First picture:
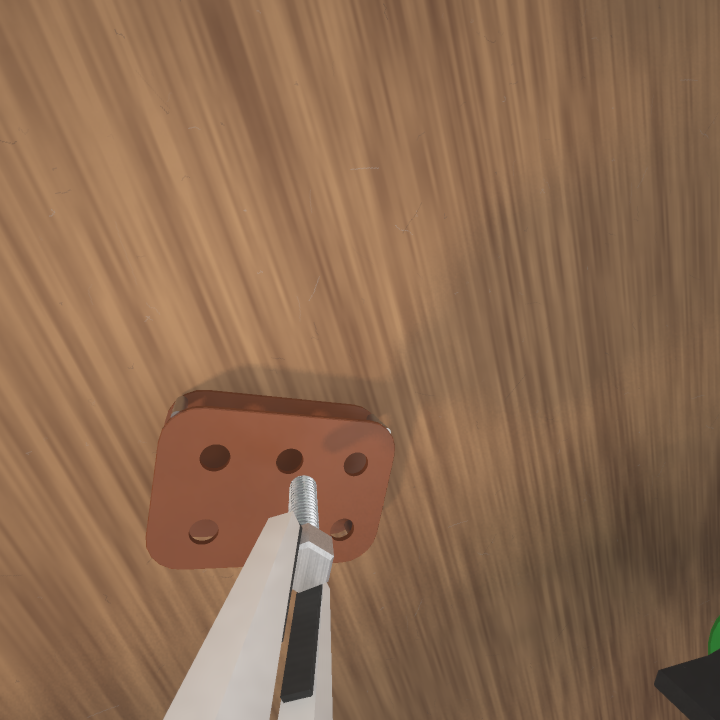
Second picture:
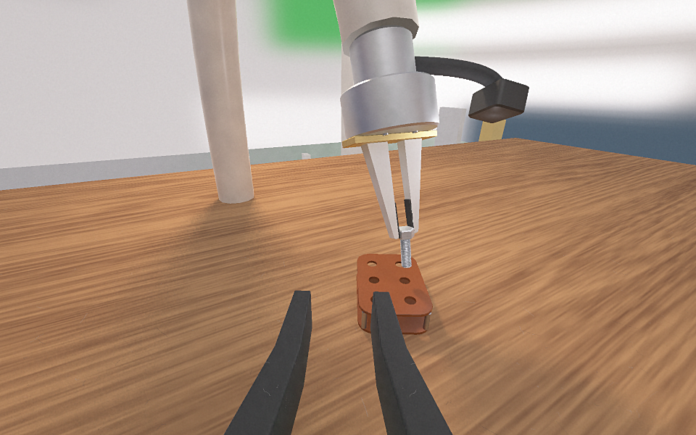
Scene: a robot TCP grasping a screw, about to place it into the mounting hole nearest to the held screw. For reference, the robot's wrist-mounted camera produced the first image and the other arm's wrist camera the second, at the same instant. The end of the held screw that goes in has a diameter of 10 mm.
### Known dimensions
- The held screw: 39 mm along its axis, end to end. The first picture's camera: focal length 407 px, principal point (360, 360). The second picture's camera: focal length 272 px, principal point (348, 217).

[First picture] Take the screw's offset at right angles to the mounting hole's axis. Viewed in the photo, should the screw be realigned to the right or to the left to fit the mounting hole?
Left

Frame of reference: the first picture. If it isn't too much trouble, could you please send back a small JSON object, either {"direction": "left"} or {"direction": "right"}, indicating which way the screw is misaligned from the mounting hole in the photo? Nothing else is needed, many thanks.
{"direction": "right"}

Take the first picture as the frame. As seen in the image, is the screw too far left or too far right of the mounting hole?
Too far right

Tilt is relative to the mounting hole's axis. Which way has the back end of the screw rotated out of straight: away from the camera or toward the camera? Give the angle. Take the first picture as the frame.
Away from the camera, 2°

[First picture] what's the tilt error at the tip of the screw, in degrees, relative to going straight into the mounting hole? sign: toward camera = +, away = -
+2°

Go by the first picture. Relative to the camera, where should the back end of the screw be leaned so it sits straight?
Toward the camera

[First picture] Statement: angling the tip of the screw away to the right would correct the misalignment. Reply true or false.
false

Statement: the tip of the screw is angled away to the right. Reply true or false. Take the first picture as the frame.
true

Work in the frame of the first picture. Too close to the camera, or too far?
Too far.
